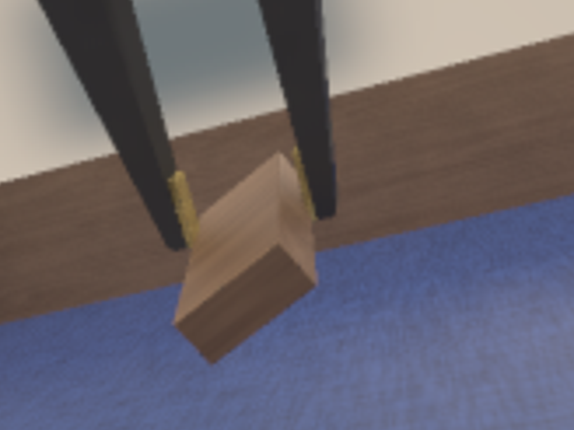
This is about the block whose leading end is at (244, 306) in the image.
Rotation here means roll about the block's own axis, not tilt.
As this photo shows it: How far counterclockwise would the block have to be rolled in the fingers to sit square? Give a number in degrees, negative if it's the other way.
-25.1
